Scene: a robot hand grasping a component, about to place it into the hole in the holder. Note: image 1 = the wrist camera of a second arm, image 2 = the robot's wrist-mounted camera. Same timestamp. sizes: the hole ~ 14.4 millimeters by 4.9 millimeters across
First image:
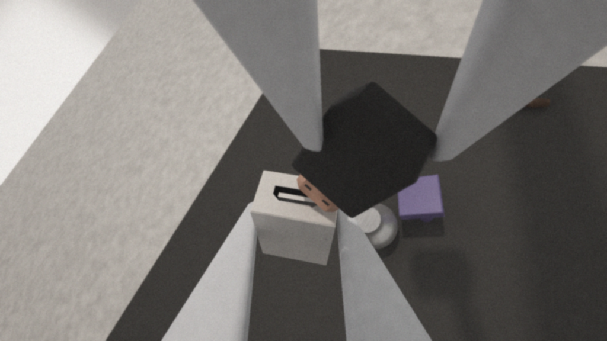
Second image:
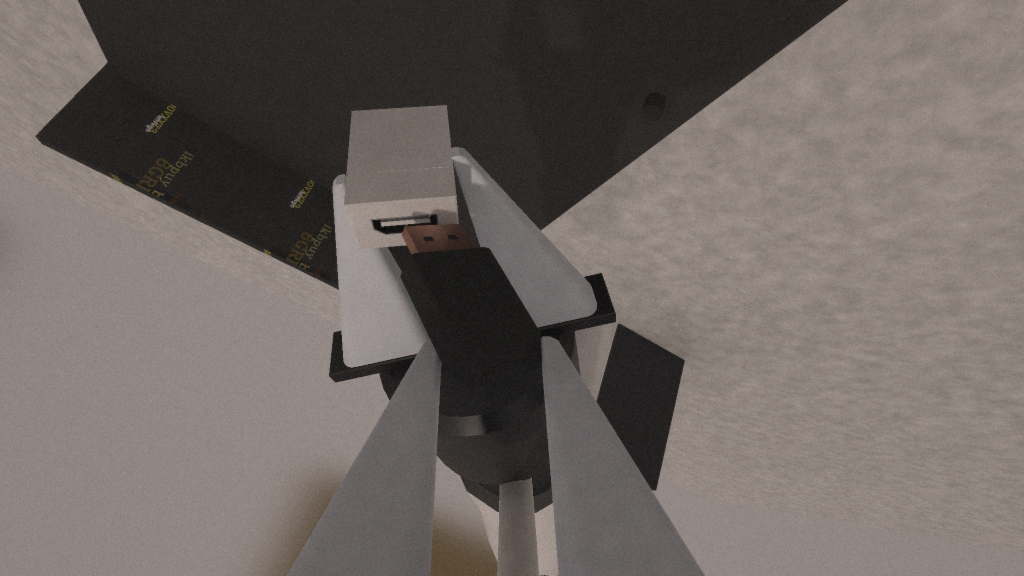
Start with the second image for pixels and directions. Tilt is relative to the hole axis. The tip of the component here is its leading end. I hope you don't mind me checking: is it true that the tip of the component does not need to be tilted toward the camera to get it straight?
Yes
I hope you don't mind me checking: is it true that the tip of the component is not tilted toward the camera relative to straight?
No
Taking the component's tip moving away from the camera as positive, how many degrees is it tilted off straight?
-4°
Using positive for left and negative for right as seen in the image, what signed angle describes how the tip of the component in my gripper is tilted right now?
20°
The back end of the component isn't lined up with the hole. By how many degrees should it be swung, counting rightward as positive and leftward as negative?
-20°
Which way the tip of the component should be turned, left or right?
It should be turned to the right.
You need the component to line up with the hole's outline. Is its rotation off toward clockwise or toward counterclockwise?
It's off toward clockwise.
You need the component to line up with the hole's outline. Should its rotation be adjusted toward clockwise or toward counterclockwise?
It should be adjusted toward counterclockwise.
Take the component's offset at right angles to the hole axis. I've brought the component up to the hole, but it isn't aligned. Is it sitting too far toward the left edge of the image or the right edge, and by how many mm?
The right edge, 5.3 mm
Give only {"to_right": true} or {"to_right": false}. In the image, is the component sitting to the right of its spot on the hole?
{"to_right": true}
